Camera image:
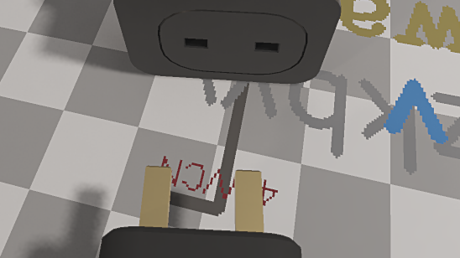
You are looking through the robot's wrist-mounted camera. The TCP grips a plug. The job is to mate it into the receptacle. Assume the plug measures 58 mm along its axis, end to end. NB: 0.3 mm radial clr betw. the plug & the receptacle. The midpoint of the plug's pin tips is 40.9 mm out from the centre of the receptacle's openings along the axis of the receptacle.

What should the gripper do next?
Swing the plug's tail end 2 degrees left and 4 degrees away from the camera, pivoting on its tip. Shift the plug 6 mm right and 6 mm away from the camera. Then guide it straight in.
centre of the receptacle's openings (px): (231, 45)
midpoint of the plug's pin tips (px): (203, 170)
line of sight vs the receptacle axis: 58 degrees
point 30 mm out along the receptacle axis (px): (226, 139)
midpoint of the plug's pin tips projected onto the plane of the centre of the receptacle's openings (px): (213, 32)
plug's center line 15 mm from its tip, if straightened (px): (198, 236)
